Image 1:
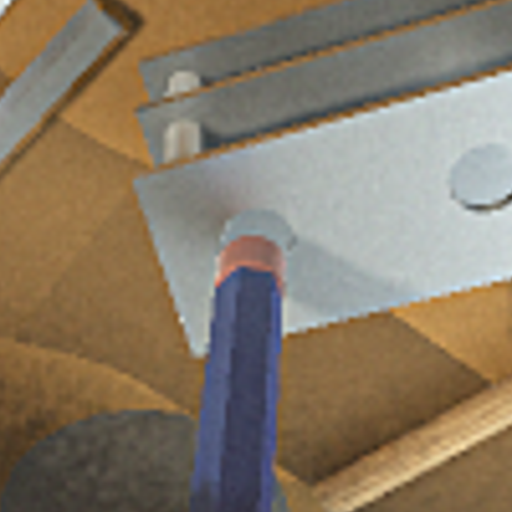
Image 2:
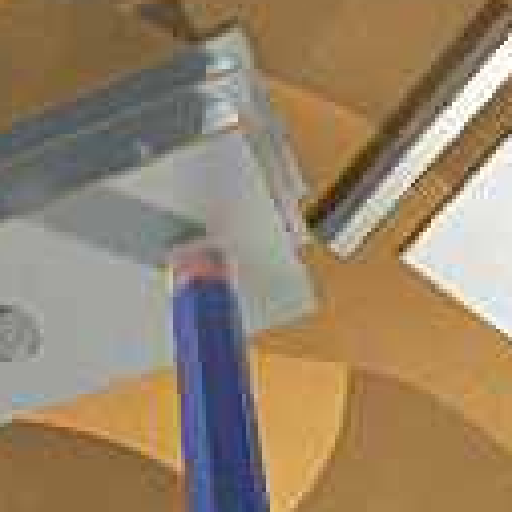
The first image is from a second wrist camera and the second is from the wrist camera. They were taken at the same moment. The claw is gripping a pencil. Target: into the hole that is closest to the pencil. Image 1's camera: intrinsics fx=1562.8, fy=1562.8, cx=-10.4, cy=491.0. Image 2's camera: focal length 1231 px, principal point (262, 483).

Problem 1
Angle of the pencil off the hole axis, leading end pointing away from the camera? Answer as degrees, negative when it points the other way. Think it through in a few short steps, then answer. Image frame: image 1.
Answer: If it were straight, the pencil would be seen about 31° from end-on
It's seen about 30° from end-on
Its rear end leans 31 - 30 = 1° closer to the camera, so its leading end points farther from the camera
Final answer: 1

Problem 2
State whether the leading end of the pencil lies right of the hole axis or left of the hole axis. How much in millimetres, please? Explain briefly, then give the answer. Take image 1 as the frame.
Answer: Leading end at (251, 261), hole at (257, 240)
Gap along the axis ≈ 3.9 mm
Pushed straight in, it lands at (250, 246)
Its miss has a component of 6.6 px left
Scale that way ≈ 7.59 px/mm
Offset = 6.6 / 7.59 = 0.9 mm
Final answer: Left, 0.9 mm

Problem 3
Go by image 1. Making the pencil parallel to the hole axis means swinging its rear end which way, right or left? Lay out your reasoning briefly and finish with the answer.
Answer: Leading end at (251, 261)
30 mm back along its center line: (240, 390)
If it were straight, that would be at (259, 393)
The difference has a component of 18.7 px left
At about 8.64 px/mm, that's 18.7 / 8.64 = 2.2 mm
Its rear end leans asin(2.2 / 30) = 4° that way, so its leading end points right
Final answer: Right

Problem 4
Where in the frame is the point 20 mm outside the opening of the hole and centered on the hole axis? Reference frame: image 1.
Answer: (262, 322)

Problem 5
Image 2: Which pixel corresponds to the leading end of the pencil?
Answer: (201, 270)

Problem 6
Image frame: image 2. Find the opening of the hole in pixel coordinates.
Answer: (197, 262)

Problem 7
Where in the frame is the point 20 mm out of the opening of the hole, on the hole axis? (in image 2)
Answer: (194, 341)

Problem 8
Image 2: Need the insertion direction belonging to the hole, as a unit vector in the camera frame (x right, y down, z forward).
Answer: [-0.02, -0.63, 0.77]

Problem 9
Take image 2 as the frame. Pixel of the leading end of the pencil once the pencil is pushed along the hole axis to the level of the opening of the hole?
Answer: (202, 256)
